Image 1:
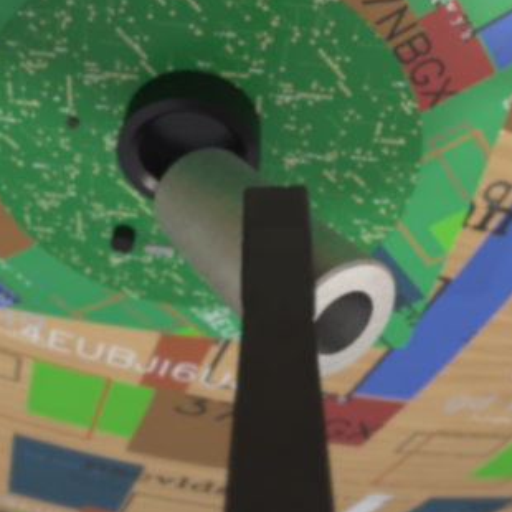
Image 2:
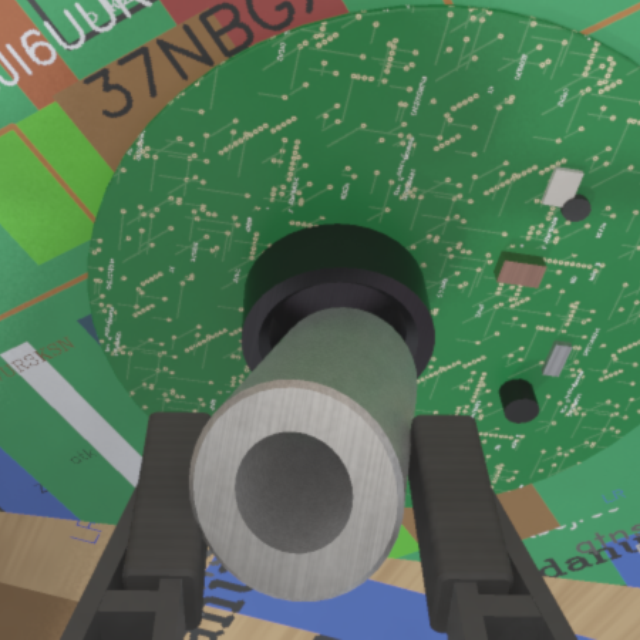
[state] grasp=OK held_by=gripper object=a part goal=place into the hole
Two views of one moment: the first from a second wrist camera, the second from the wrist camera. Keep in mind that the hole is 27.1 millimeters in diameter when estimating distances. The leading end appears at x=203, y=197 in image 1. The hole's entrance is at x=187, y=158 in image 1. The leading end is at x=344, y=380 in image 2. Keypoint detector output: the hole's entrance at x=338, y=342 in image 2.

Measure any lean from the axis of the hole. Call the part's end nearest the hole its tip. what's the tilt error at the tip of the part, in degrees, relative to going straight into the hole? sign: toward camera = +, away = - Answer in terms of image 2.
-34°

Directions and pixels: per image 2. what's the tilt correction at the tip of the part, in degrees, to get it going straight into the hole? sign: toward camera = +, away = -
+34°

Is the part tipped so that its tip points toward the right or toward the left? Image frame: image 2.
Its tip points toward the right.

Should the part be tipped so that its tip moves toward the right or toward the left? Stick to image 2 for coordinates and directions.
Its tip should move toward the left.

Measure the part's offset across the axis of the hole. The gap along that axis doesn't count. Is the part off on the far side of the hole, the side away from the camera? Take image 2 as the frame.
No
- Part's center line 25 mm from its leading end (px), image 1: x=256, y=247
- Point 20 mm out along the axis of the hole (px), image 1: x=179, y=213
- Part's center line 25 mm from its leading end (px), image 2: x=326, y=420
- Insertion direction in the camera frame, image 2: [0.01, -0.51, 0.86]
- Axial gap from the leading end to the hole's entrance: 14.7 mm
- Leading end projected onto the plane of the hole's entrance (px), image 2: x=339, y=322
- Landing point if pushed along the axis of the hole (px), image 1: x=208, y=158

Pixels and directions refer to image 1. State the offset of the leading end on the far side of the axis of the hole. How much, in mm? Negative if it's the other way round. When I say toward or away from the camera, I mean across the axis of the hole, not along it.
-1.1
